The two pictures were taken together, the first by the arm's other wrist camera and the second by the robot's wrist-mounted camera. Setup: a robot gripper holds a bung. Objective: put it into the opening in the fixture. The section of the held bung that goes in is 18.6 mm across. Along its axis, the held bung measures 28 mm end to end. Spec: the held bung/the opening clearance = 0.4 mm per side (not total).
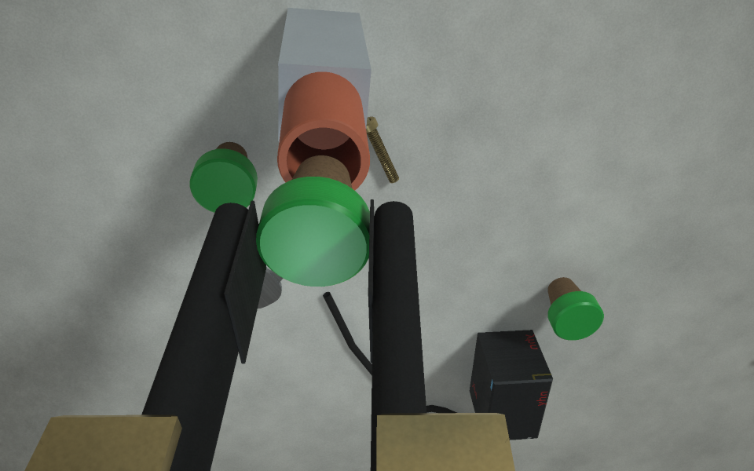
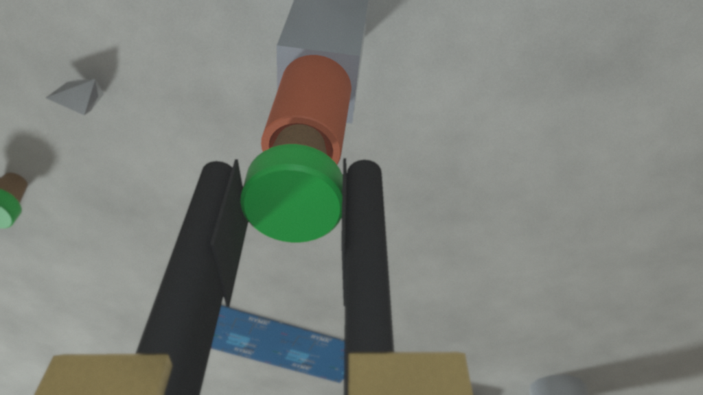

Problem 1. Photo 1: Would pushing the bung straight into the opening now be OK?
Not yet. Tilt the bung's tail end 5° right and 5° towards the camera, pivoting on its tip. Move the bung 3.7 mm towards the camera. Then guide it straight in.
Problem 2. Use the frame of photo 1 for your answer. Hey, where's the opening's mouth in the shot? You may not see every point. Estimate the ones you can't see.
(324, 162)
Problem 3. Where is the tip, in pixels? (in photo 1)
(322, 178)
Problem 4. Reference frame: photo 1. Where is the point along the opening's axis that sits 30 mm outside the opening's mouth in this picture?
(324, 224)
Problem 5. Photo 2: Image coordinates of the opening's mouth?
(301, 149)
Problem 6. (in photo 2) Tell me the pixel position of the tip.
(300, 145)
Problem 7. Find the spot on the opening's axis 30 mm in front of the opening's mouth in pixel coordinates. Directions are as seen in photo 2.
(283, 222)
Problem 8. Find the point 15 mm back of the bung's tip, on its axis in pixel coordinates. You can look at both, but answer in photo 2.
(296, 176)
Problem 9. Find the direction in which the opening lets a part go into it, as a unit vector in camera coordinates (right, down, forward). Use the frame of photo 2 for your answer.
[0.09, -0.69, 0.72]
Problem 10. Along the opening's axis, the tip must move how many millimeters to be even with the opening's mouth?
2.4 mm
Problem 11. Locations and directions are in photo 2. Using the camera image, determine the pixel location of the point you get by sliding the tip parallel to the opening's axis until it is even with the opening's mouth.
(301, 140)
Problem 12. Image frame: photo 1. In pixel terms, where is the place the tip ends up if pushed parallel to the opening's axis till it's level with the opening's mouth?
(322, 174)
